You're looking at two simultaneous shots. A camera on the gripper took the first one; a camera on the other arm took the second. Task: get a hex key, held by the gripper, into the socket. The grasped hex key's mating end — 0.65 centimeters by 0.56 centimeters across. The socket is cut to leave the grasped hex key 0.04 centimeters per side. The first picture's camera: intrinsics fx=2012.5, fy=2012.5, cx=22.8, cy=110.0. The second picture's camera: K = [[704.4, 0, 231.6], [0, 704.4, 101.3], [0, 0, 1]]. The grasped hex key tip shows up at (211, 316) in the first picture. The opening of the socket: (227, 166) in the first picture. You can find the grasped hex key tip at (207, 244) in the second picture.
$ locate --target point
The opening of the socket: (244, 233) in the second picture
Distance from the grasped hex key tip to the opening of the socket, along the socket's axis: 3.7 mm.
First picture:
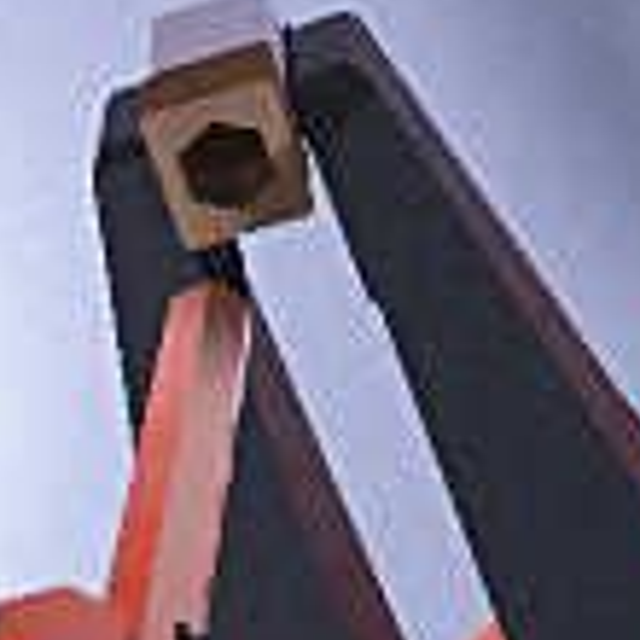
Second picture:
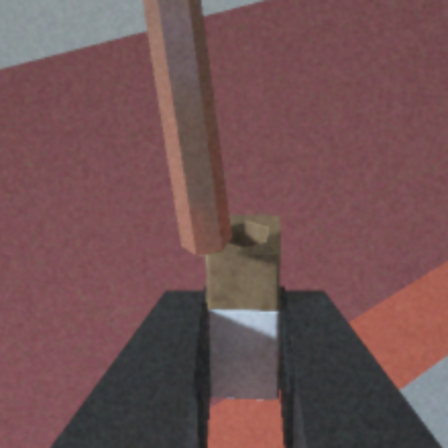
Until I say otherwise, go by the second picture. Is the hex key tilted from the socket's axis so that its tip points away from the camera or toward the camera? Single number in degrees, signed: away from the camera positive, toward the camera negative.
1
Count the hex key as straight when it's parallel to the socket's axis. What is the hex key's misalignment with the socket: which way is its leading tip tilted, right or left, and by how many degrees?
Right, 6 degrees
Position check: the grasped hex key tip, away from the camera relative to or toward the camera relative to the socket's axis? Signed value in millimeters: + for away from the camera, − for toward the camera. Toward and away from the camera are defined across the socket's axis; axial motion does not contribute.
-9
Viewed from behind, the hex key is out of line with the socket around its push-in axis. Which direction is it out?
Clockwise
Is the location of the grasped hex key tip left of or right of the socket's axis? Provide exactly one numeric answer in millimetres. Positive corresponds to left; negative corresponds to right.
5
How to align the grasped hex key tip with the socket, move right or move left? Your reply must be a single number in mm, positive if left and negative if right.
-5
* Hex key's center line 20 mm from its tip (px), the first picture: (182, 470)
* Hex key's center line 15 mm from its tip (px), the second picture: (191, 135)
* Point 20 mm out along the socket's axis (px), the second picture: (243, 98)
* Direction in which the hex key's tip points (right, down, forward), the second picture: [0.11, 0.93, 0.34]
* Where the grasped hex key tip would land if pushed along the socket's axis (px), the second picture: (207, 269)
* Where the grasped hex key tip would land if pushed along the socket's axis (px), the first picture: (211, 294)
